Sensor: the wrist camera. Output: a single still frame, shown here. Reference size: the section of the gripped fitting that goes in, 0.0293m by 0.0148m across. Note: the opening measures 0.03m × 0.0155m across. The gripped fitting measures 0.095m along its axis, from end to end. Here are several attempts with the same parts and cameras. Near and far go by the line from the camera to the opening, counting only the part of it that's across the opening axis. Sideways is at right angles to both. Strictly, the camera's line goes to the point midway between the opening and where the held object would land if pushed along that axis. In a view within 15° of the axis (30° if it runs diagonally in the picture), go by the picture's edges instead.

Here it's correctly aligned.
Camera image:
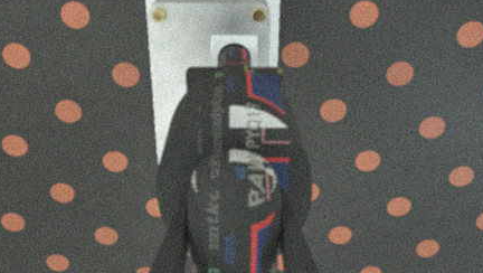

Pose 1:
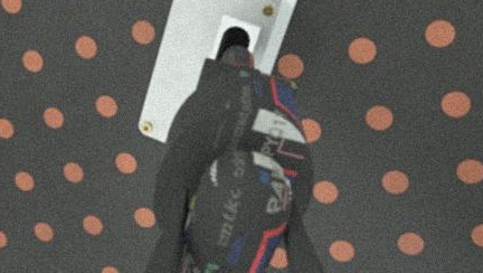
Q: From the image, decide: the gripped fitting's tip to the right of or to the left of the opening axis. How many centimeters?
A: Right, 0.5 cm

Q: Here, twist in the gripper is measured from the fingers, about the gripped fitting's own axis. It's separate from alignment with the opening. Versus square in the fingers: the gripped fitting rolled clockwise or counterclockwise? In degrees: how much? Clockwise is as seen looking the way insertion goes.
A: Clockwise, 17°

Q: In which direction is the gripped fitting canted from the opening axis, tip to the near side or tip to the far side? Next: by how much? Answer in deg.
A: Near side, 2°

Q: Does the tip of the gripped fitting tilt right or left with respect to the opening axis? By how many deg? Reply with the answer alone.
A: Left, 12°

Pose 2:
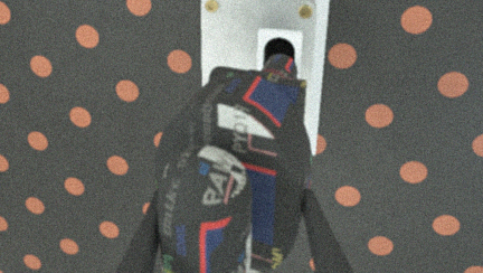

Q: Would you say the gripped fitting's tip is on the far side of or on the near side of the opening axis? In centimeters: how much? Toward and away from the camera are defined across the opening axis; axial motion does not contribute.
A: Far side, 0.2 cm

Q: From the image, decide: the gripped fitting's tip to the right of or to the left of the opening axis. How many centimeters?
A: Right, 0.2 cm

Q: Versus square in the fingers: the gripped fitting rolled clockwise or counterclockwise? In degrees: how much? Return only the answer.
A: 0°

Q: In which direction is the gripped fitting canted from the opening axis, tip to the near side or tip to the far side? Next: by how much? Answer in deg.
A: 0°

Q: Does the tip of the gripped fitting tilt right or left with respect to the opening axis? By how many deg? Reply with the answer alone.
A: Right, 11°

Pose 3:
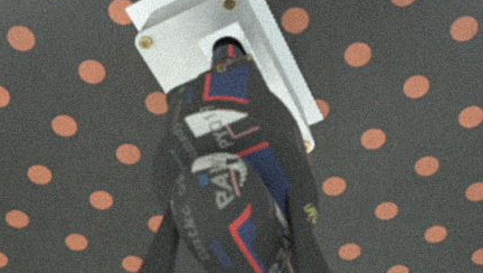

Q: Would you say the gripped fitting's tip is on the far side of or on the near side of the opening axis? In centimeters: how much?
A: 0.0 cm

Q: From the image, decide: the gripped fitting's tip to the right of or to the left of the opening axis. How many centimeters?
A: 0.0 cm

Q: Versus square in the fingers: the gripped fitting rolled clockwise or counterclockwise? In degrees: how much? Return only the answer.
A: Counterclockwise, 26°

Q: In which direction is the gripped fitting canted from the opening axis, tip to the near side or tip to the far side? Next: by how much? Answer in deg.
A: 0°

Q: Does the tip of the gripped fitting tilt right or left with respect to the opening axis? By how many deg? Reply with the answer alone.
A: 0°

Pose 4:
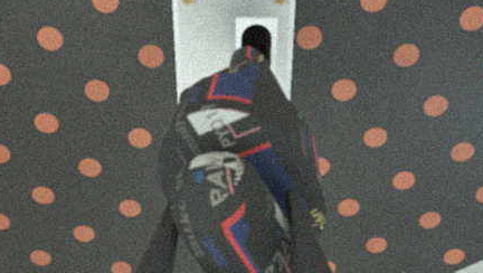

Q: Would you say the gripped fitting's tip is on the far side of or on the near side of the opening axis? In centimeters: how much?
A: Far side, 0.2 cm

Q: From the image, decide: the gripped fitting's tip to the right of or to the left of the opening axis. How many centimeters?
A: Left, 0.2 cm

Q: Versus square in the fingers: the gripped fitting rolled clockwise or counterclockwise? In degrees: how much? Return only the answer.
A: Counterclockwise, 29°

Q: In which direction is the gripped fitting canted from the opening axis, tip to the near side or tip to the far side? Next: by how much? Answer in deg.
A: Far side, 1°

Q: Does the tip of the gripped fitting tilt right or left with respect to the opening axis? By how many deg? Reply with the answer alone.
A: Right, 6°
